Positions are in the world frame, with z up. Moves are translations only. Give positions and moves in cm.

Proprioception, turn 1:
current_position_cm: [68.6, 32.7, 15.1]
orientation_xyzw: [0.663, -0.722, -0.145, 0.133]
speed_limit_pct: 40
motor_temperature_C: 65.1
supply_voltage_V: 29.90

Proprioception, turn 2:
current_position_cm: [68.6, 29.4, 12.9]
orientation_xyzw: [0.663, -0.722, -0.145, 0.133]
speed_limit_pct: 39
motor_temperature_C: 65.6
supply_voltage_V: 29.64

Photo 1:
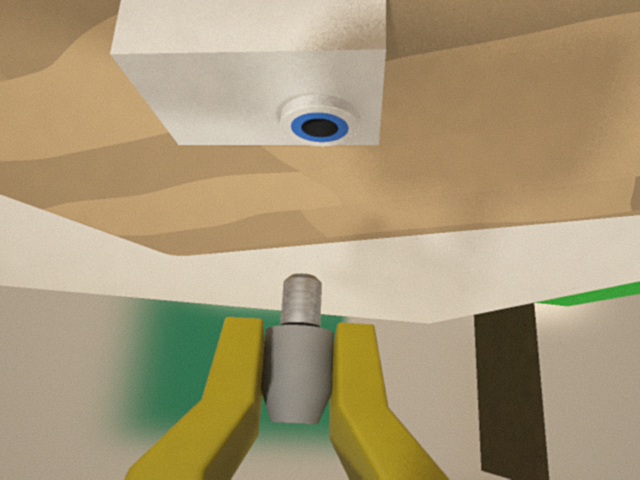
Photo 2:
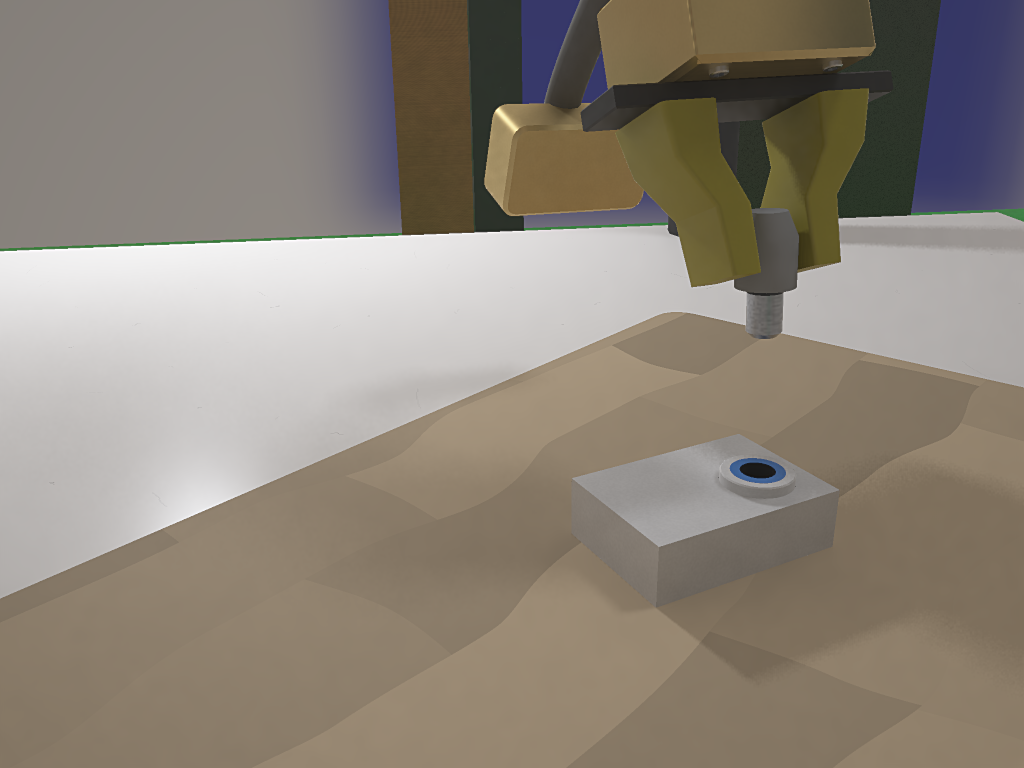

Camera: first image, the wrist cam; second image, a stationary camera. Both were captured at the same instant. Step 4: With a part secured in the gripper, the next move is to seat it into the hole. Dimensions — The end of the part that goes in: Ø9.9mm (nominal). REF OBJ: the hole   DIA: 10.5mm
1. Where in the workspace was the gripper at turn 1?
[68.6, 32.7, 15.1]
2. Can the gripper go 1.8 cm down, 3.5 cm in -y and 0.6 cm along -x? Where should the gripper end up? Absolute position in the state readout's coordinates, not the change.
[68.0, 25.9, 11.1]
